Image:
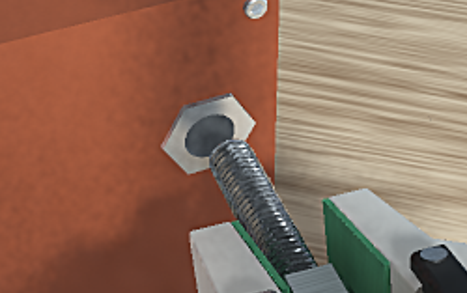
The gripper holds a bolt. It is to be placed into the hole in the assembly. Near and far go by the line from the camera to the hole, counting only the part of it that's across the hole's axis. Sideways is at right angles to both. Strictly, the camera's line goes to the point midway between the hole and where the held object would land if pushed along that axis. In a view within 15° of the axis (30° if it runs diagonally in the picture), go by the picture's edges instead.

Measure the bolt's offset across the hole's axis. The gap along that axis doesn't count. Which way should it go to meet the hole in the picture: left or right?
Left
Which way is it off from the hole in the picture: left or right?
Right
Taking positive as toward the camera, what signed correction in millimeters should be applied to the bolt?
+2 mm
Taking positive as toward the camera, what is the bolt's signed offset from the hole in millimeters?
-2 mm
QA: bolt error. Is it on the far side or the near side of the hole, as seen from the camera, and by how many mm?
Far side, 2 mm
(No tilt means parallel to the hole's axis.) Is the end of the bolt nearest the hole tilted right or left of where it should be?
right
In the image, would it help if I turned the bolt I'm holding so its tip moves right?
No
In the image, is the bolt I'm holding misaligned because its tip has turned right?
Yes
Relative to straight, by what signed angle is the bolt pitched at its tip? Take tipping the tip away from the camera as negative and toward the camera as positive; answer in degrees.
-7°
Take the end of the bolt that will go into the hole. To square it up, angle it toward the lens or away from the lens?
Toward the lens
